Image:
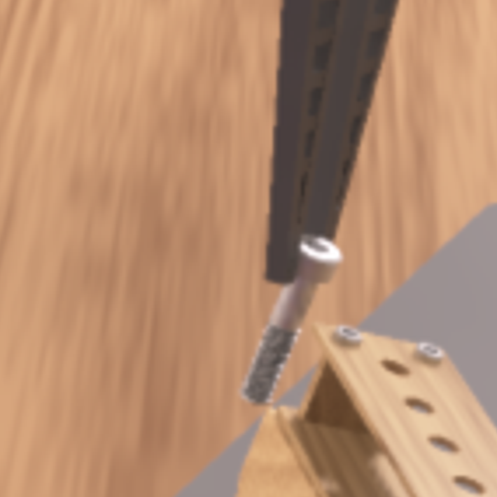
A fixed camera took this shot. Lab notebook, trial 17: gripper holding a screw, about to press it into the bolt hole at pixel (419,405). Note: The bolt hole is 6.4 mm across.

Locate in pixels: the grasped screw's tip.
(254, 397)

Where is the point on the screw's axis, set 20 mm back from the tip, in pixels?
(292, 305)

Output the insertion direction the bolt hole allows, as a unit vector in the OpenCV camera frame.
[-0.30, 0.85, 0.42]

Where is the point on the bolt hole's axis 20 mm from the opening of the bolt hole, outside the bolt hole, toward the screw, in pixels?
(458, 315)

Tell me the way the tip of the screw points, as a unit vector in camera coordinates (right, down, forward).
[-0.29, 0.83, 0.47]

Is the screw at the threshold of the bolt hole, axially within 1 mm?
yes

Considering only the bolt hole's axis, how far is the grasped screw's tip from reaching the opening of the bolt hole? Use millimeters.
0.3 mm

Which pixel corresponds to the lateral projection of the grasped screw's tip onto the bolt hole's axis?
(419, 404)

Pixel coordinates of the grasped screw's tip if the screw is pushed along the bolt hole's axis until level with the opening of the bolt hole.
(253, 398)

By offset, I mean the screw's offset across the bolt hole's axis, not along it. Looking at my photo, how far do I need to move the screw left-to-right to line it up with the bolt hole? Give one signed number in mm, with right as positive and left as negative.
+28.7 mm

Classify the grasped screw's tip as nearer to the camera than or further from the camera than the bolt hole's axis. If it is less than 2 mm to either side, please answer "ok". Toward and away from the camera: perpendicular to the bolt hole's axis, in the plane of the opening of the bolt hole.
nearer

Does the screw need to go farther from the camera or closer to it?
Farther from the camera, by 27.8 mm.
